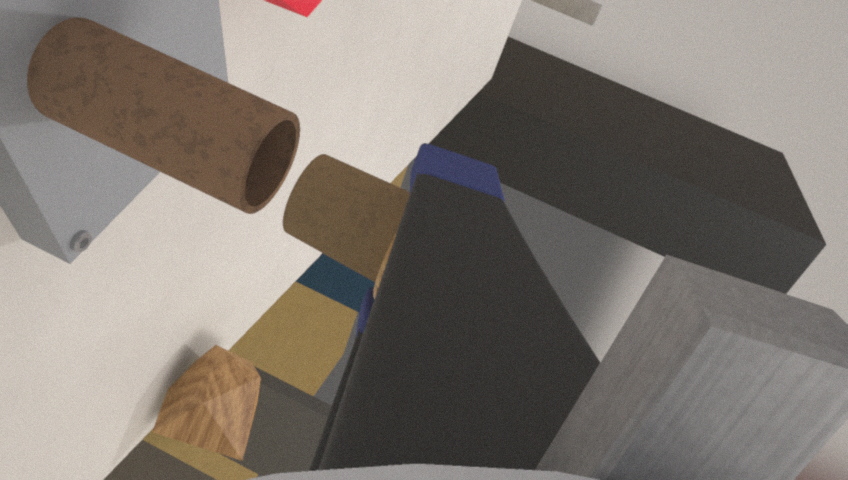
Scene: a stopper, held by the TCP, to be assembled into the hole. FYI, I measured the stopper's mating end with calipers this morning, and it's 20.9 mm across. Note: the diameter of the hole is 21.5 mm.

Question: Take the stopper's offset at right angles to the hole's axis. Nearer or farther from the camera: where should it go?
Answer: farther
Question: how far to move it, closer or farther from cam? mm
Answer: farther, 1.8 mm
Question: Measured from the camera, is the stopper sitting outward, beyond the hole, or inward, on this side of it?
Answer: Inward
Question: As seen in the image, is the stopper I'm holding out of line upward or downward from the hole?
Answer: downward
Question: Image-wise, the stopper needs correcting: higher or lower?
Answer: Higher
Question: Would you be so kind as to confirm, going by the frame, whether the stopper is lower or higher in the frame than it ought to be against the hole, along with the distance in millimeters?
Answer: Lower, 2.8 mm
